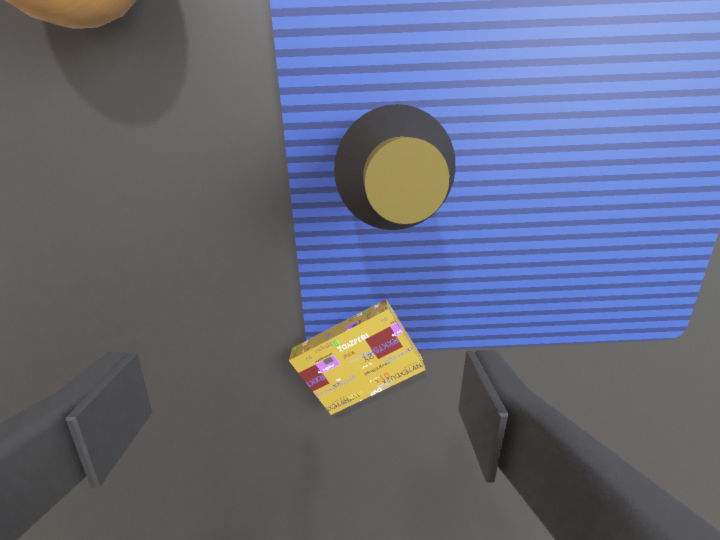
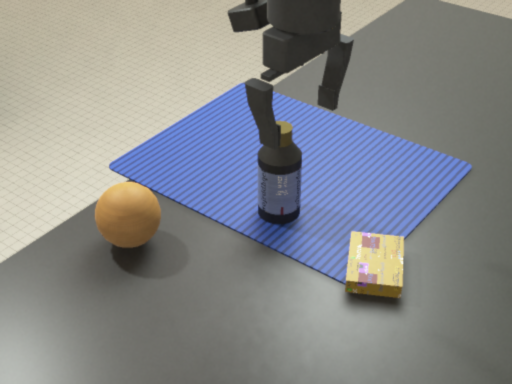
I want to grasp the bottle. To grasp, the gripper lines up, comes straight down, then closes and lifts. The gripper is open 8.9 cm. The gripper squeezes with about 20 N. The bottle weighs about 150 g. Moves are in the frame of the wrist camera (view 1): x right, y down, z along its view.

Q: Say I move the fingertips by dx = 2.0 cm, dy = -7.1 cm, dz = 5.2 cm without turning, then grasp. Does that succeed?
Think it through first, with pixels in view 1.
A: Open fingertips: [267, 176] and [475, 177]
Their height above the table: 8.3 cm
Way in: clear.
The fingers overlap it by 3.7 cm from their tips.
Width at the pads: 5.1 cm
Once gripped, the pads press on it about 20° from head-on.
Weight: about 150 g
Center of mass: [387, 164], 0.3 cm horizontally from the middle of where it's gripped
The pads can hold that.
Answer: Yes.

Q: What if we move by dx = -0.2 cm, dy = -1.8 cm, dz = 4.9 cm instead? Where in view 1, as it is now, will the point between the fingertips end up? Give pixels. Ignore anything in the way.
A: [318, 302]

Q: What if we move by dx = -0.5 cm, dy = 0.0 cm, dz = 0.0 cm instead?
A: [289, 381]
